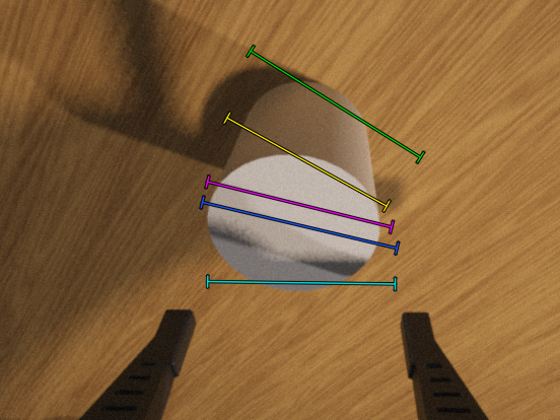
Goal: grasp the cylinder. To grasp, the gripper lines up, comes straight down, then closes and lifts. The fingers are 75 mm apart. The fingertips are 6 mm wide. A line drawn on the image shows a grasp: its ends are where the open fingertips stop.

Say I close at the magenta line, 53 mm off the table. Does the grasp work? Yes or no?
Yes
